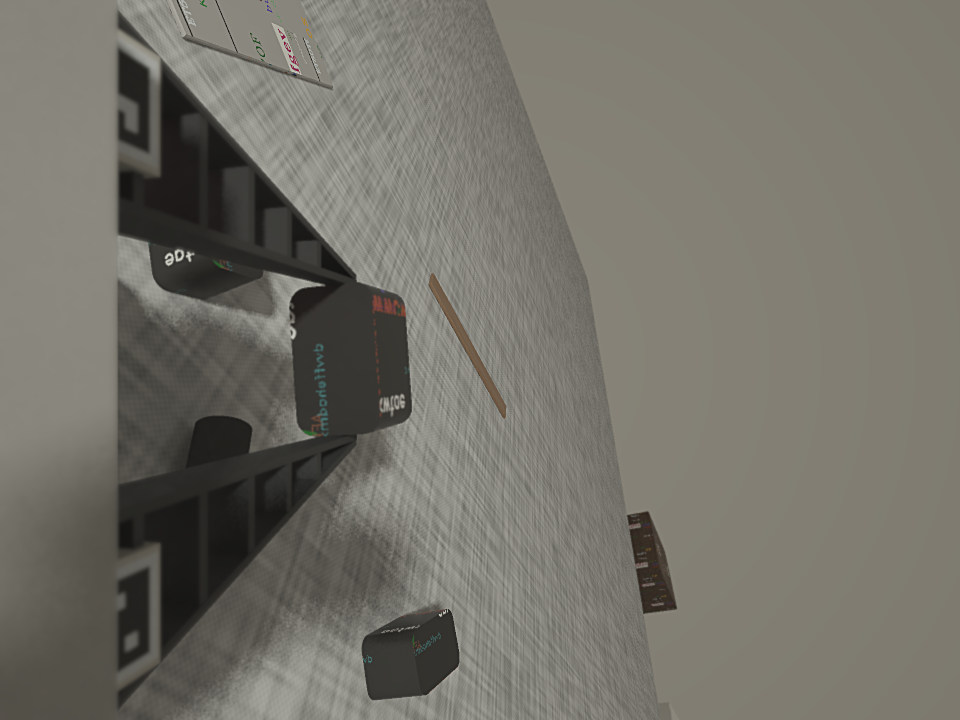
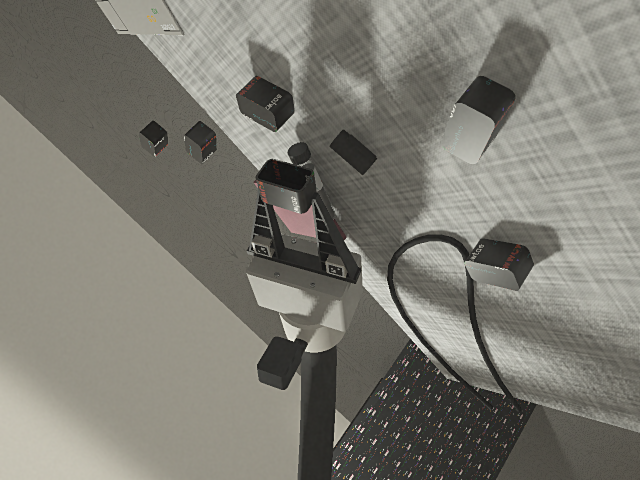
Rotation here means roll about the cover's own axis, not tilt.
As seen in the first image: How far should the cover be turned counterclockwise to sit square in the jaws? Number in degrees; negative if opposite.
-4
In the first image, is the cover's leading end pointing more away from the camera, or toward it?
Away
